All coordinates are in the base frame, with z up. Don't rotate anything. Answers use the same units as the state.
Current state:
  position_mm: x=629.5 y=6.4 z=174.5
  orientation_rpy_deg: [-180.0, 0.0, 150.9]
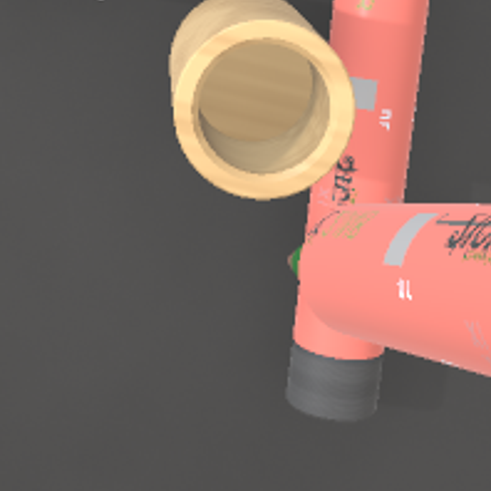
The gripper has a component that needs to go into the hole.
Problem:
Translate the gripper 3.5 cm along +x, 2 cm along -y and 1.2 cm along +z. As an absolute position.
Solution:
x=664.5 y=-13.6 z=186.5
